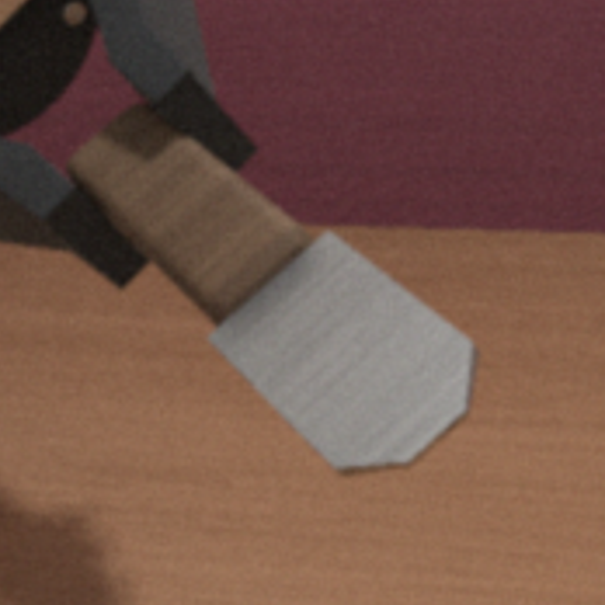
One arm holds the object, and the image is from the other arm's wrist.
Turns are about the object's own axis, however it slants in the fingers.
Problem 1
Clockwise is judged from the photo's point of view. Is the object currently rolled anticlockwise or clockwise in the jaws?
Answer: Clockwise

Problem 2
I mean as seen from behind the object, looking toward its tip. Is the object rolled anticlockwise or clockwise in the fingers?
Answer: Anticlockwise

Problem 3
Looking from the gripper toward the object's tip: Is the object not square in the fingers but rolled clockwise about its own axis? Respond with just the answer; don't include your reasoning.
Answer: No
